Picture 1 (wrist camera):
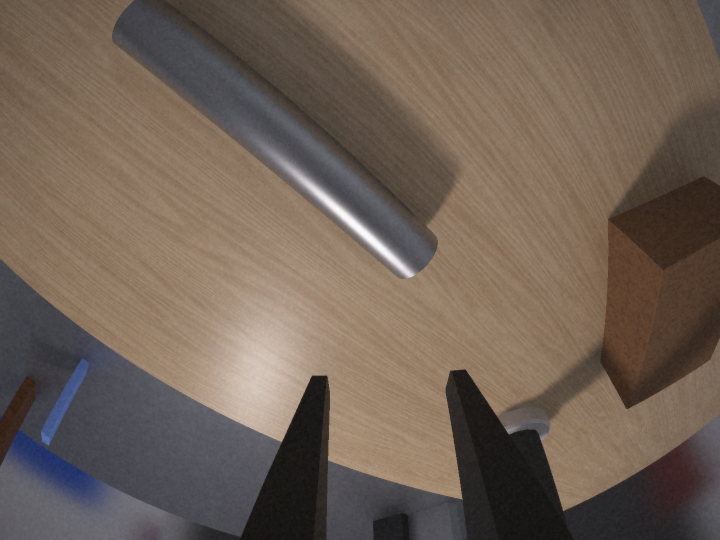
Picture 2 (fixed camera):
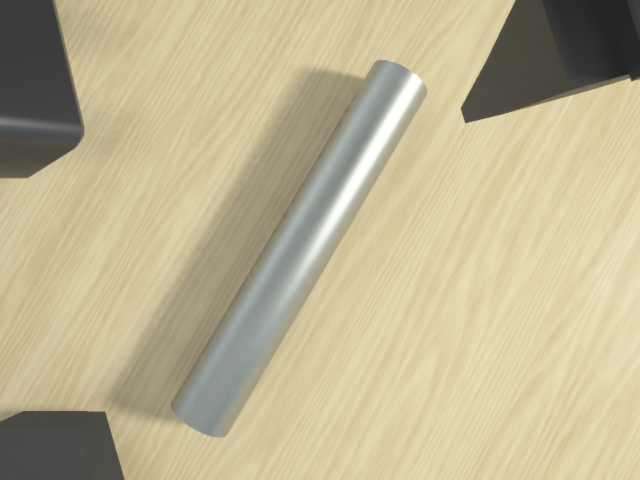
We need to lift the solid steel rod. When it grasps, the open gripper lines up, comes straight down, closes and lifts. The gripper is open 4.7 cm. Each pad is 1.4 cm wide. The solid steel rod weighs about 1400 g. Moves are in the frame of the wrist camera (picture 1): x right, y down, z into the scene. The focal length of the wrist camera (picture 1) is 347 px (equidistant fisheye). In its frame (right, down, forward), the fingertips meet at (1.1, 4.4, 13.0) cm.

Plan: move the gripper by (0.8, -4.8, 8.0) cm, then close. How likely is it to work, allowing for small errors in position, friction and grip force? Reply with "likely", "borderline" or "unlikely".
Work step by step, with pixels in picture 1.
Open fingertips: (353, 265) and (430, 263)
Their height above the table: 1.4 cm
Way in: clear.
The fingers overlap it by 1.9 cm from their tips.
They meet a corner or a slope.
That's too steep for friction to hold.
Answer: unlikely

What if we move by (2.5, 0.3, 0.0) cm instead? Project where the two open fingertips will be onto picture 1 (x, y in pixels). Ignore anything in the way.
(391, 392) and (503, 383)

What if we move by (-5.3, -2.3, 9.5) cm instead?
(261, 303) and (331, 302)
